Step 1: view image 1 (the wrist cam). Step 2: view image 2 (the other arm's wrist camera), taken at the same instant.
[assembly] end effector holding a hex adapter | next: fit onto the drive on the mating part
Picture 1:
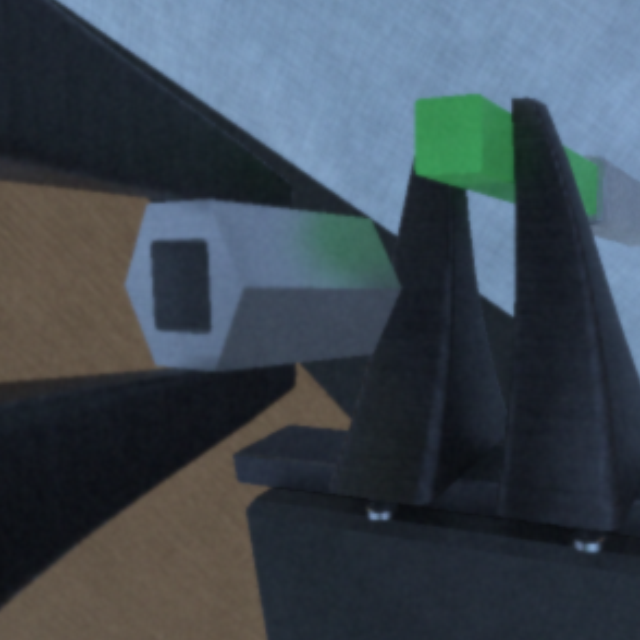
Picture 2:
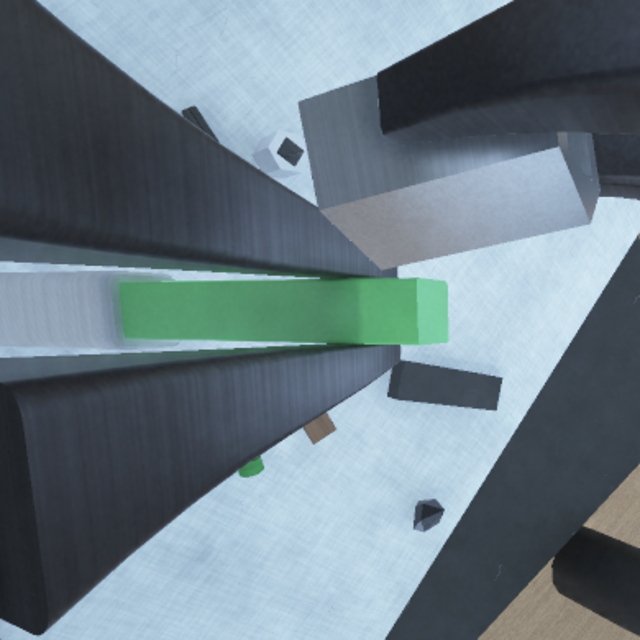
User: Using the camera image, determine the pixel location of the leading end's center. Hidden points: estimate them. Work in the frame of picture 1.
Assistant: (344, 286)
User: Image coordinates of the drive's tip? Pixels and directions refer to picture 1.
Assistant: (448, 135)
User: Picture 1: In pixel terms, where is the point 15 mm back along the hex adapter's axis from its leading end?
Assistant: (253, 286)
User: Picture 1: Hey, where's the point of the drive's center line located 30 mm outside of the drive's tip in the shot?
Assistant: (296, 68)
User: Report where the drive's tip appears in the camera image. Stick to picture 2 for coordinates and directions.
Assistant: (433, 311)
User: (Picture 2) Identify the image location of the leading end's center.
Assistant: (361, 178)
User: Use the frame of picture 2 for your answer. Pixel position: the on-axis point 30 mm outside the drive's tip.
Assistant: (636, 312)
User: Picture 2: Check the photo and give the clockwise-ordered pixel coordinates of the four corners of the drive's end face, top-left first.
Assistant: (416, 277), (447, 281), (449, 342), (418, 345)
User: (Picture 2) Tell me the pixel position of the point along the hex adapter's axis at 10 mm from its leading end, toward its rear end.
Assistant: (442, 156)
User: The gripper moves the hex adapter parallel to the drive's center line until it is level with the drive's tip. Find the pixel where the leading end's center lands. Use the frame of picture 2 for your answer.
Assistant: (347, 179)
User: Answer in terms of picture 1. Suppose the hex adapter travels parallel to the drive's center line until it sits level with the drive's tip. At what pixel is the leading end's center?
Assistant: (352, 286)
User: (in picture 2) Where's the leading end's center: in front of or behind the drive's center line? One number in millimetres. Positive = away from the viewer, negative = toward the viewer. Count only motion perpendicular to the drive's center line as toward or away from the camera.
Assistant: -17.5
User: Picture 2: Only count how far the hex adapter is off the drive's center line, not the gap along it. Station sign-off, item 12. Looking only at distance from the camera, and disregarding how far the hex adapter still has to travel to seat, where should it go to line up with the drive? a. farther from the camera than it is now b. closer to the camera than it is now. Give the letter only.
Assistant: a
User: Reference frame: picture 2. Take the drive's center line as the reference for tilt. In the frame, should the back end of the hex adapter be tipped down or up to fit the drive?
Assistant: down
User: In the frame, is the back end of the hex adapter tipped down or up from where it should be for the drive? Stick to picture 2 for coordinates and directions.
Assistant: up
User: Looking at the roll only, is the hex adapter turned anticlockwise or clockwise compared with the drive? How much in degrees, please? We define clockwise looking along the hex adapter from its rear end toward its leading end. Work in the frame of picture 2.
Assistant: 0°
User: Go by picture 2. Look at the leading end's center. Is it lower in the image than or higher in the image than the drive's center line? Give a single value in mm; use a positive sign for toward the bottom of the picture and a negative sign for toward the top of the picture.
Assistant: -16.6
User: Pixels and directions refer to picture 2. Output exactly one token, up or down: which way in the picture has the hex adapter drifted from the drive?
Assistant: up
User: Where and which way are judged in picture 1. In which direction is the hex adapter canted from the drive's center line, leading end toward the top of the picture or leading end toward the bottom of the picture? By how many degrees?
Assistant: 2° up
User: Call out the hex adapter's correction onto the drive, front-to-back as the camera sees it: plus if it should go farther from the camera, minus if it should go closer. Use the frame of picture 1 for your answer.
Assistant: -10.8 mm
